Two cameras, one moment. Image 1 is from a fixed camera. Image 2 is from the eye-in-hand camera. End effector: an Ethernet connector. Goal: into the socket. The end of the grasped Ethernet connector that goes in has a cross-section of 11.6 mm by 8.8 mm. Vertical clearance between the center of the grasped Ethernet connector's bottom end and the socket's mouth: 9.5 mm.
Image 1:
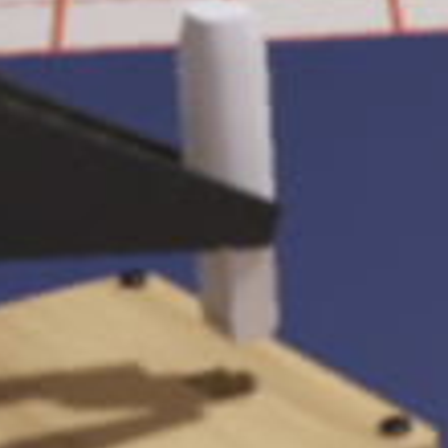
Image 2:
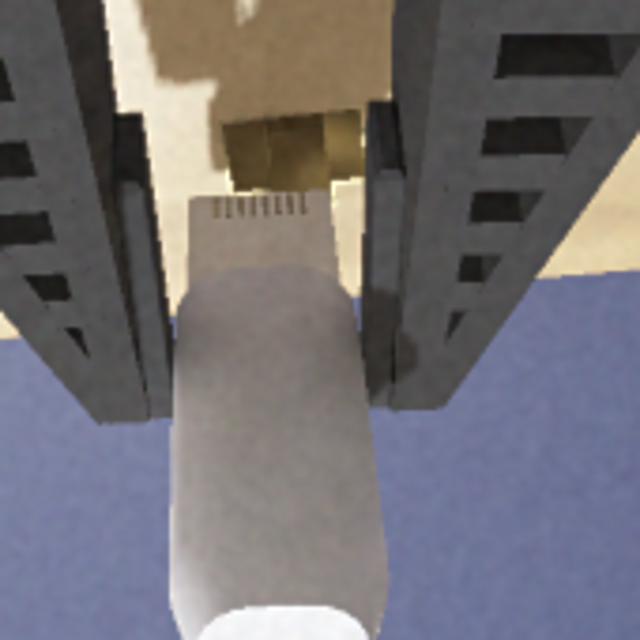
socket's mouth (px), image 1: (220, 384)
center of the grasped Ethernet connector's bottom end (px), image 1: (237, 329)
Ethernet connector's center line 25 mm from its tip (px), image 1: (227, 173)
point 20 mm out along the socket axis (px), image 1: (212, 261)
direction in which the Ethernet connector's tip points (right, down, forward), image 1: [0.04, 0.92, 0.39]
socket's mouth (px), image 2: (295, 150)
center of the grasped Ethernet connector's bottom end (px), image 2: (260, 225)
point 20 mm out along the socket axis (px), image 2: (307, 271)
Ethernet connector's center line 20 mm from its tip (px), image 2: (267, 363)
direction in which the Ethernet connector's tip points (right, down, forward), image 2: [0.01, -0.72, 0.69]
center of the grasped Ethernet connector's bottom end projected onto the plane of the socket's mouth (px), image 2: (257, 171)
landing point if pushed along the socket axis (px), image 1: (241, 388)

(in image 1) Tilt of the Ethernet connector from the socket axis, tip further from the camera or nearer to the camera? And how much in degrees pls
0.0°

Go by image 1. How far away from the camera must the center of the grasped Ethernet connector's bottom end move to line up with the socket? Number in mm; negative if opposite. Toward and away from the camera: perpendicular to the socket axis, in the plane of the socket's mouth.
+2.3

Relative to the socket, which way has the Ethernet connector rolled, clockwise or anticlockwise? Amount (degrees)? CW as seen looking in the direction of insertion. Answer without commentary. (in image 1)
4.7° clockwise

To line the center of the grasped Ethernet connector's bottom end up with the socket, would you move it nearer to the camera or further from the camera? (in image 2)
nearer

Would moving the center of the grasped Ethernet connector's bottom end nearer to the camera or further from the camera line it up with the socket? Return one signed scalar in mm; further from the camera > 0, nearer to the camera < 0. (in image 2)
-1.8
